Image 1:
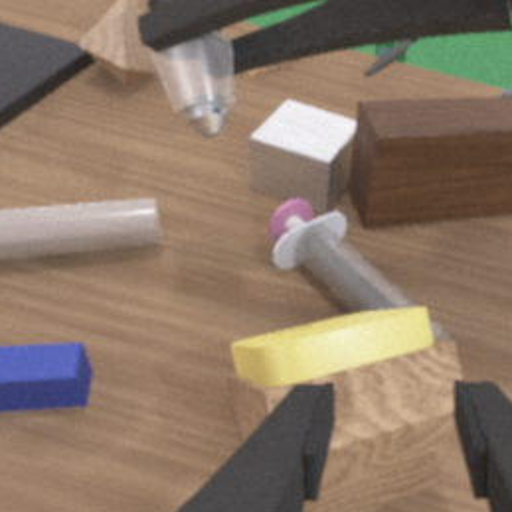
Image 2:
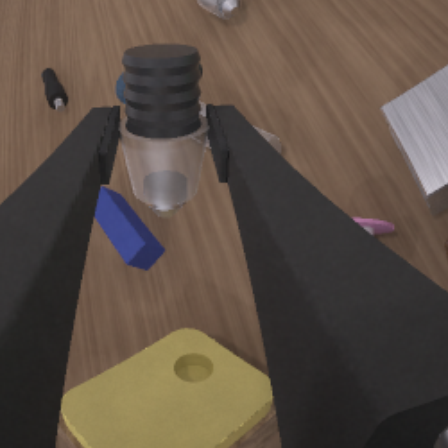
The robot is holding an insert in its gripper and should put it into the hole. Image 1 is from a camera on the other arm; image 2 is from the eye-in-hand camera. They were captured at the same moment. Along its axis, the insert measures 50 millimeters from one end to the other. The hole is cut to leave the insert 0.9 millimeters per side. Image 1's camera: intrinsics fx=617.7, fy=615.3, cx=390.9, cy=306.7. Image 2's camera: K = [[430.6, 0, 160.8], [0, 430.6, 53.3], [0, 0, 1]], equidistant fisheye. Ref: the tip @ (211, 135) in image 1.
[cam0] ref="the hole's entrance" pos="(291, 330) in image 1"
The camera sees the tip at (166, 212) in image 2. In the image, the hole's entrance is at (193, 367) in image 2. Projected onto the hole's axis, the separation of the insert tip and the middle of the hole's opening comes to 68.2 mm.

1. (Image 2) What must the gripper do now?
Shift the insert 8.6 mm right and 8.0 mm towards the camera. Then guide it straight in.
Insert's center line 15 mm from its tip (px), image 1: (201, 90)
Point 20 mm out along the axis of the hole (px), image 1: (278, 273)
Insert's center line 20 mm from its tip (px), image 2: (164, 153)
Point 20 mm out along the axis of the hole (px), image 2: (194, 335)
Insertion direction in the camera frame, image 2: [0.03, 0.98, 0.20]
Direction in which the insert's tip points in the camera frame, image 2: [0.03, 0.98, 0.20]
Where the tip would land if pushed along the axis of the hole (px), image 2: (170, 352)
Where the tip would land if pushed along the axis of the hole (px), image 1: (258, 338)

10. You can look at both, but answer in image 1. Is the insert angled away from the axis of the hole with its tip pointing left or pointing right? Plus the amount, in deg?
0°

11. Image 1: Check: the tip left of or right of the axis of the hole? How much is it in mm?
11.3 mm left

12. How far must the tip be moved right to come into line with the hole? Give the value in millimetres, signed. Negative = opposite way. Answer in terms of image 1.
+11.3
